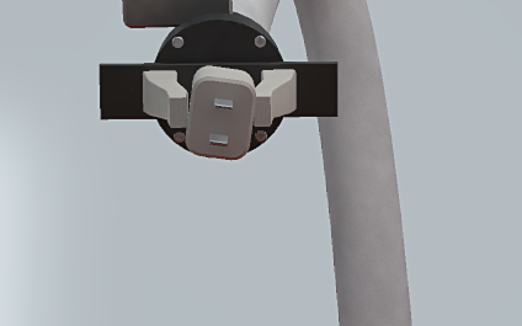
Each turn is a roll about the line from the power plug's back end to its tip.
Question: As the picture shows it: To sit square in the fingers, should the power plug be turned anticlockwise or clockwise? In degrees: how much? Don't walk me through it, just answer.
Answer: Anticlockwise, 9°
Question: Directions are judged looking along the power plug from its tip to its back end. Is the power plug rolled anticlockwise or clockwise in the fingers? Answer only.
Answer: Clockwise
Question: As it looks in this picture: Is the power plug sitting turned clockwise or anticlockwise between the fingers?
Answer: Clockwise
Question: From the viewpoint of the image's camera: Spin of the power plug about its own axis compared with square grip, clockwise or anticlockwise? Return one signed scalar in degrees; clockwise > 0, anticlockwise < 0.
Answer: 9
